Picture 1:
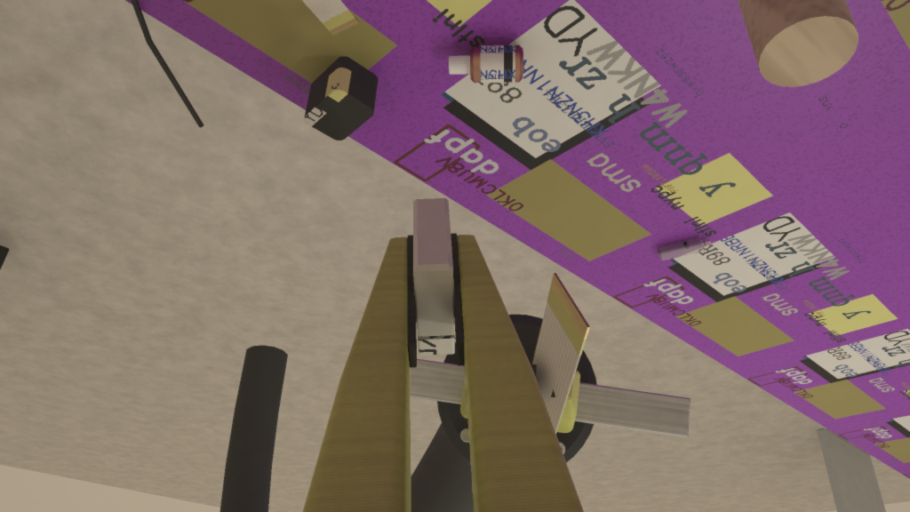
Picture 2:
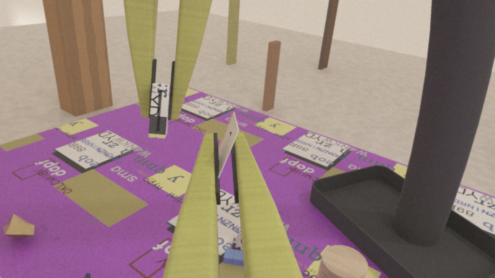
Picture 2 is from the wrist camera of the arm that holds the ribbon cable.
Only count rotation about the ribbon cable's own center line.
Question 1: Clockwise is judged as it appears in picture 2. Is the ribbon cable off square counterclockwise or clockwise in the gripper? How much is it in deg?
26° clockwise
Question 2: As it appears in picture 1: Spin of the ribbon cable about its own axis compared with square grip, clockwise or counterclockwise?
Counterclockwise
